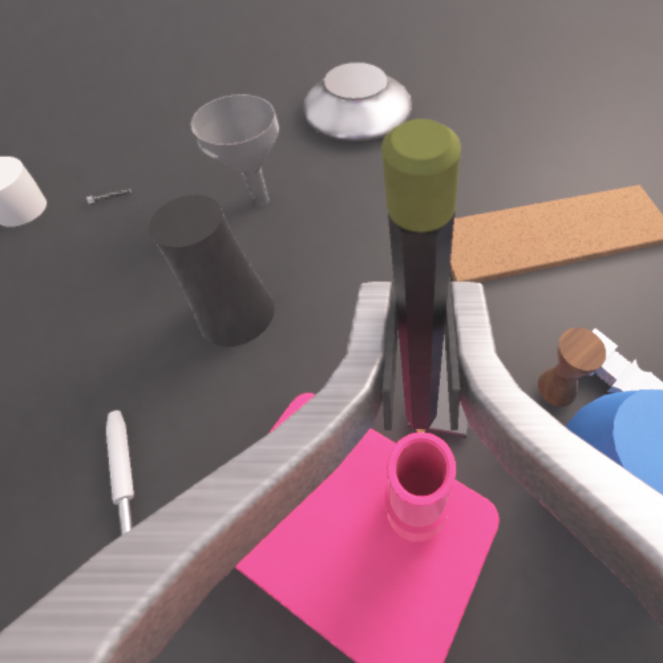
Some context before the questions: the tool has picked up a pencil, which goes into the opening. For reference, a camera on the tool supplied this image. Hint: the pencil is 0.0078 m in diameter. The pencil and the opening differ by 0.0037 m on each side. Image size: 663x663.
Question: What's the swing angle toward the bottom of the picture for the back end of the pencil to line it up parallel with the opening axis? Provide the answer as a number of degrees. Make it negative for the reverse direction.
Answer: -3

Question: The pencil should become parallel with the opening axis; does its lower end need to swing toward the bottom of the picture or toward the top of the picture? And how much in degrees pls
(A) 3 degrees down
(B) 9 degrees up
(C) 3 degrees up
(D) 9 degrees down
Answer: A

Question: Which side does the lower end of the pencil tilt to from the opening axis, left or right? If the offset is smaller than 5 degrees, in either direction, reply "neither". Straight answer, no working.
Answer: neither

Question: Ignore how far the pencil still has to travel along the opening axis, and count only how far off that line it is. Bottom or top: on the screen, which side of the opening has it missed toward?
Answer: top

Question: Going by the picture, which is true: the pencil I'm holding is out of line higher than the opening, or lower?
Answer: higher

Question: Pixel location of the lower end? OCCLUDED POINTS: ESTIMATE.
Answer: (421, 432)

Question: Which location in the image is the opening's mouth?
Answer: (421, 467)

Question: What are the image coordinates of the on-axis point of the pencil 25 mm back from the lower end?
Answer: (421, 404)

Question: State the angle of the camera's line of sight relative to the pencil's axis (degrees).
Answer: 14

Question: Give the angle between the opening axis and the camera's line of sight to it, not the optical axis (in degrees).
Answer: 13

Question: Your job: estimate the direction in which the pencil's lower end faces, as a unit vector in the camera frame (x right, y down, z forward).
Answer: [0.00, 0.59, 0.81]

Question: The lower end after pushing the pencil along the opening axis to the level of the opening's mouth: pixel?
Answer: (419, 447)

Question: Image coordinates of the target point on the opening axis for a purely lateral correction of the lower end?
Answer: (422, 453)

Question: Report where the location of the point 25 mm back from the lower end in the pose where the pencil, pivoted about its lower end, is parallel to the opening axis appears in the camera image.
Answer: (423, 399)

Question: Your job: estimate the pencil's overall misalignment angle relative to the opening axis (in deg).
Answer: 3
